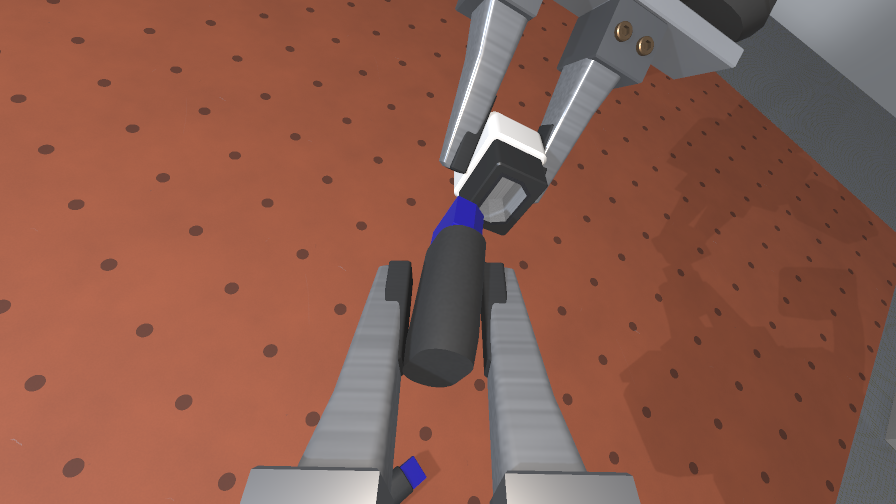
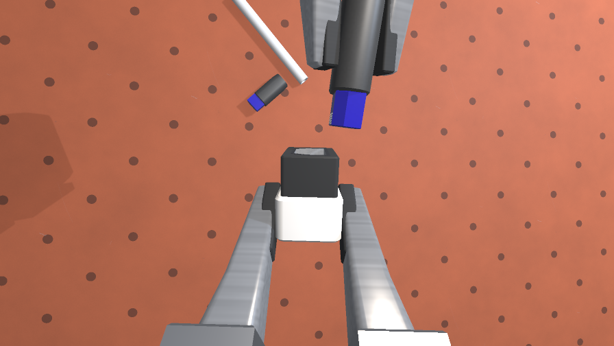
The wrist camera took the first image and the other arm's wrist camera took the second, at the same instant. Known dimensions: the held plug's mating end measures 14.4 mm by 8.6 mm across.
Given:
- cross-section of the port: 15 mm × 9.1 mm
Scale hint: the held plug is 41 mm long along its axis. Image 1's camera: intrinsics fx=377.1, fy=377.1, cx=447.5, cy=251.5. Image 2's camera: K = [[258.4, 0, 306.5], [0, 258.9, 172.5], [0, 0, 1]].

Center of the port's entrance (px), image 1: (501, 203)
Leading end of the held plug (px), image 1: (459, 220)
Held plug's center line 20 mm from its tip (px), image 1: (450, 280)
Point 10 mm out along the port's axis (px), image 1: (505, 228)
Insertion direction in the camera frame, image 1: [0.01, -0.74, 0.67]
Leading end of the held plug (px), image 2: (343, 127)
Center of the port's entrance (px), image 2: (310, 151)
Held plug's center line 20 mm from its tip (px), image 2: (353, 60)
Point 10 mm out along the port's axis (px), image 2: (310, 117)
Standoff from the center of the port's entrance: 7 mm
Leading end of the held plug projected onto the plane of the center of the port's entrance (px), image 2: (341, 149)
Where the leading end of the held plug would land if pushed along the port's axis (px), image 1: (459, 202)
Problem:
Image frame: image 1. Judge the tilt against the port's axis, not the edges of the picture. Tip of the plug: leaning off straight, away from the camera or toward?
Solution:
Away
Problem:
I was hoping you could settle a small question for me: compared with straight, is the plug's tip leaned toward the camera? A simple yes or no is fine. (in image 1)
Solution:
No
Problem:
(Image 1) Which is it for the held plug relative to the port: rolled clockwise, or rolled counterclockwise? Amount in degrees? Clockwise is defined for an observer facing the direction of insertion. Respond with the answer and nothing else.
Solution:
0 degrees
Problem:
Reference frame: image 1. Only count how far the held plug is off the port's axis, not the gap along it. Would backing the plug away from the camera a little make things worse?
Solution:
No
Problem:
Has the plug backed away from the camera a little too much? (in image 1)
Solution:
No
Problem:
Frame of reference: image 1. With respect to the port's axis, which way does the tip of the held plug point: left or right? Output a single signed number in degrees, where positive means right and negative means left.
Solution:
6
